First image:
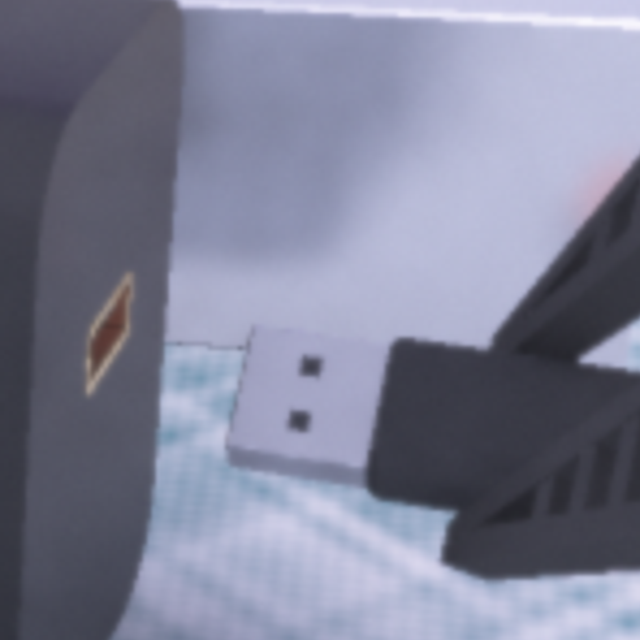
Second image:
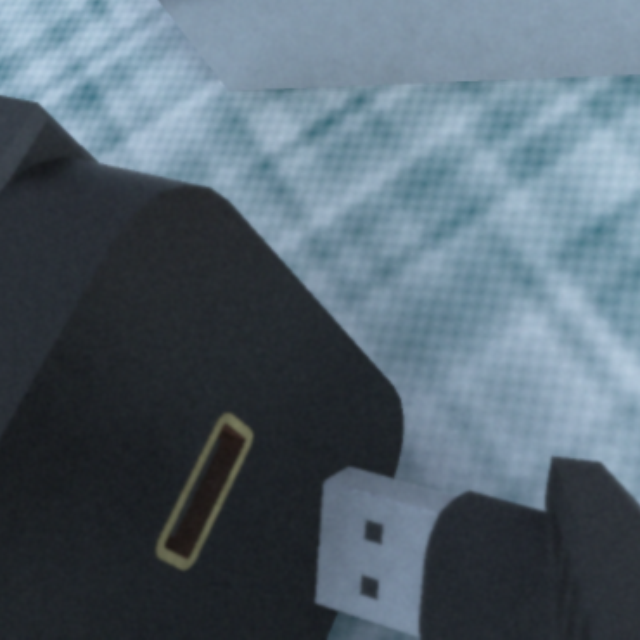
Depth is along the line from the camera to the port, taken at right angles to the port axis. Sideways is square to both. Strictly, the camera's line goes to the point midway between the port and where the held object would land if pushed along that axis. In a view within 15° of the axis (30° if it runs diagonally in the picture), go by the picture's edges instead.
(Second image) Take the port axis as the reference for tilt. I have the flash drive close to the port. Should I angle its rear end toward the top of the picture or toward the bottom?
Bottom

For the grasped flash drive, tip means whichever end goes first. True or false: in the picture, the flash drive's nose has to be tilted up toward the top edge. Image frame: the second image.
True

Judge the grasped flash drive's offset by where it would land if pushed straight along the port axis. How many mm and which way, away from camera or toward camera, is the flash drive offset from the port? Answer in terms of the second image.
4.2 mm away from the camera.

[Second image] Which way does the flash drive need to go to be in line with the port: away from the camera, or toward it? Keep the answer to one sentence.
It needs to go toward the camera.

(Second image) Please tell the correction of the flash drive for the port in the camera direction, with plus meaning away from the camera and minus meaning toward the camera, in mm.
-4.2 mm

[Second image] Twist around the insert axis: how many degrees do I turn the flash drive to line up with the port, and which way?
38°, clockwise
